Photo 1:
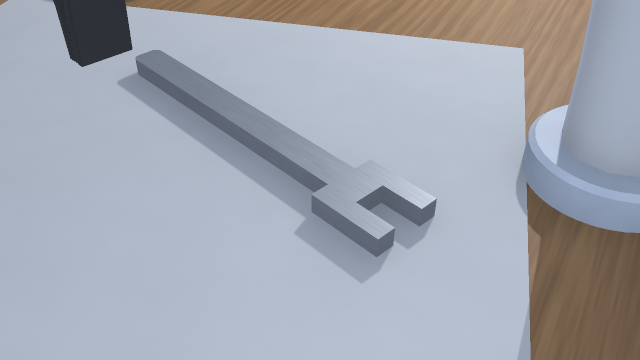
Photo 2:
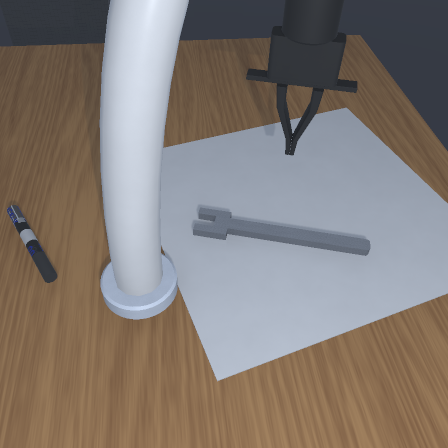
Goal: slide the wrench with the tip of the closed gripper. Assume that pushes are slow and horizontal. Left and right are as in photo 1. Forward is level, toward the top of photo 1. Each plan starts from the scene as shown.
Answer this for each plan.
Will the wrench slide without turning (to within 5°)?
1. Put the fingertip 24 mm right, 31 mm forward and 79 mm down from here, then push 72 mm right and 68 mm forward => No.
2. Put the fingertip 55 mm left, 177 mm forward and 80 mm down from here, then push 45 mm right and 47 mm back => Yes.
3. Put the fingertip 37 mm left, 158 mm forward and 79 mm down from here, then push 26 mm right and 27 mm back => Yes.
